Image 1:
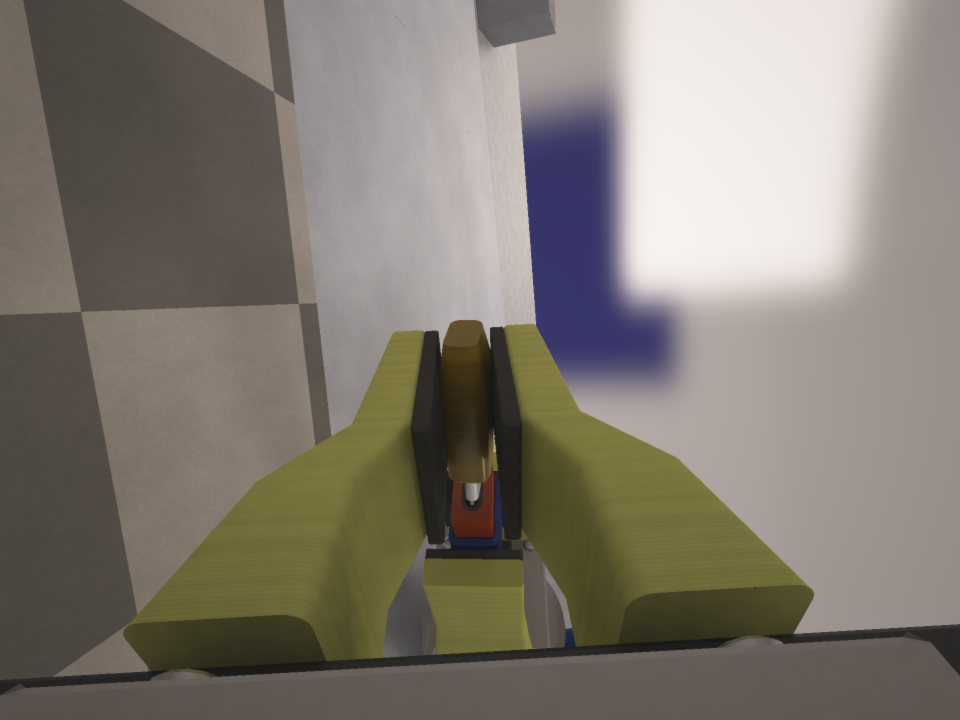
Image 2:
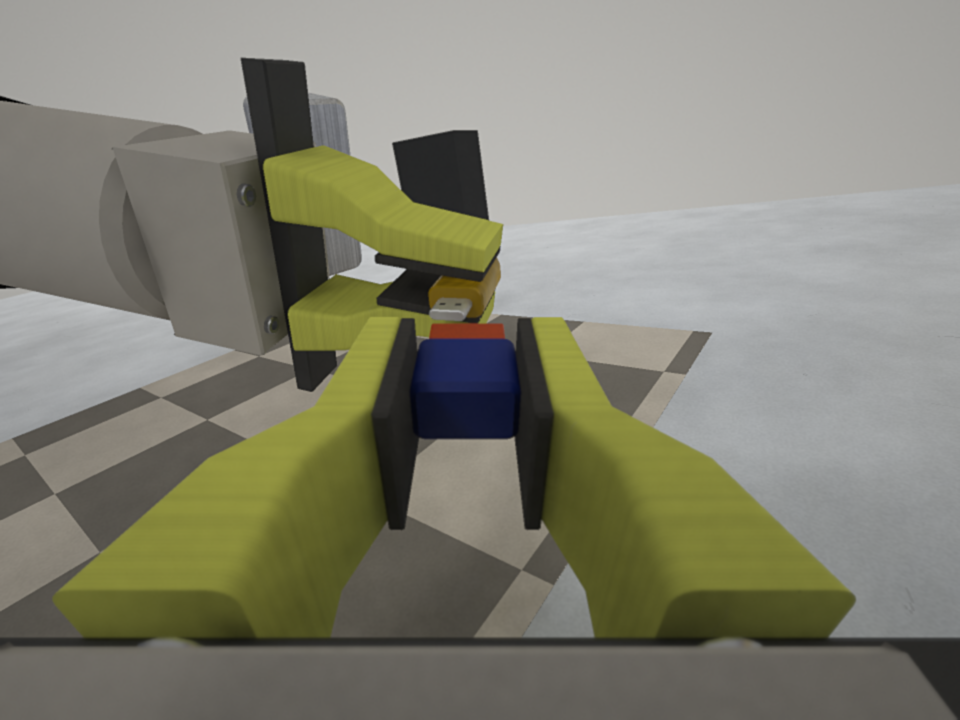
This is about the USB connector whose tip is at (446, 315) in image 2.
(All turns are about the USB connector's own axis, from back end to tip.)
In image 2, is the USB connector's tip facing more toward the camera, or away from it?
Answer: toward
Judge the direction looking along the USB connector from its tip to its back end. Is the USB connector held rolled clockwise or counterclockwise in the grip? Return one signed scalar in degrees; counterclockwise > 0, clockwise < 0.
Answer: 9
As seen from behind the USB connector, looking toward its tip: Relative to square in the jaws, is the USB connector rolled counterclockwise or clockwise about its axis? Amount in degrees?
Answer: clockwise, 9°
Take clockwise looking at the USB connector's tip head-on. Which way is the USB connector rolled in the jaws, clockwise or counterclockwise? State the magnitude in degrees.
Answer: counterclockwise, 9°
